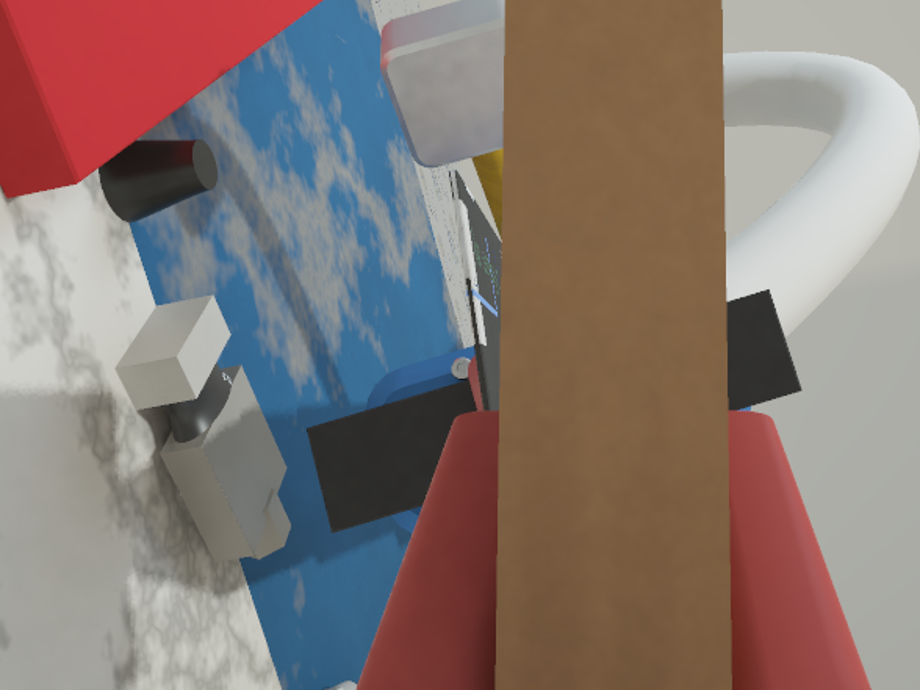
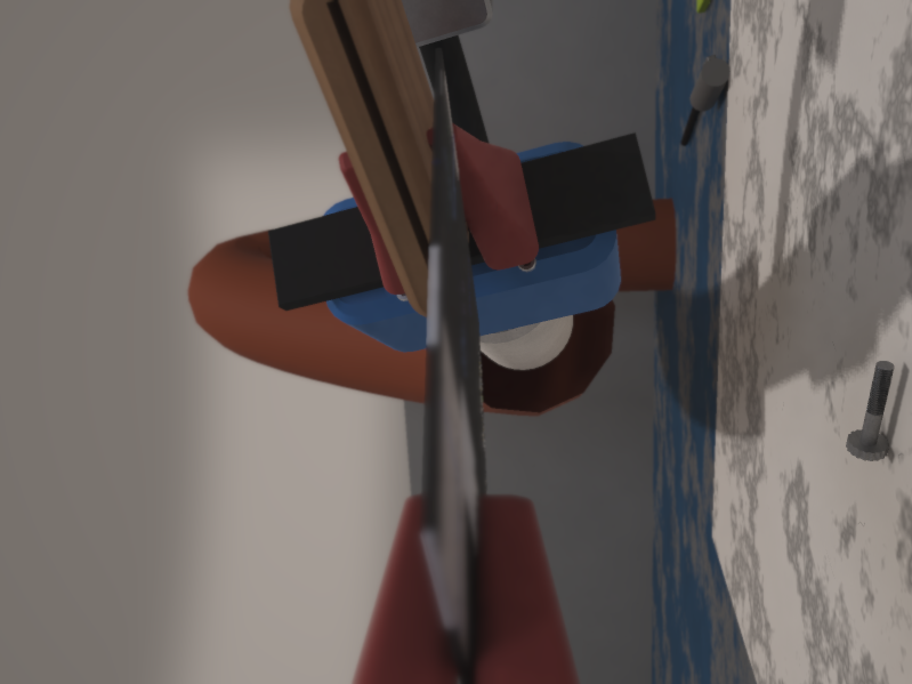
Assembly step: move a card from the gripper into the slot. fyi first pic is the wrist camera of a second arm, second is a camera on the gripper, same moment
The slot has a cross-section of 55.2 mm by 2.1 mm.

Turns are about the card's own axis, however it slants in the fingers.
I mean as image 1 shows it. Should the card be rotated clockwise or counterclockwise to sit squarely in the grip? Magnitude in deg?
counterclockwise, 7 deg
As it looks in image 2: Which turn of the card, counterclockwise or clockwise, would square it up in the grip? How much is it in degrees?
clockwise, 7 deg
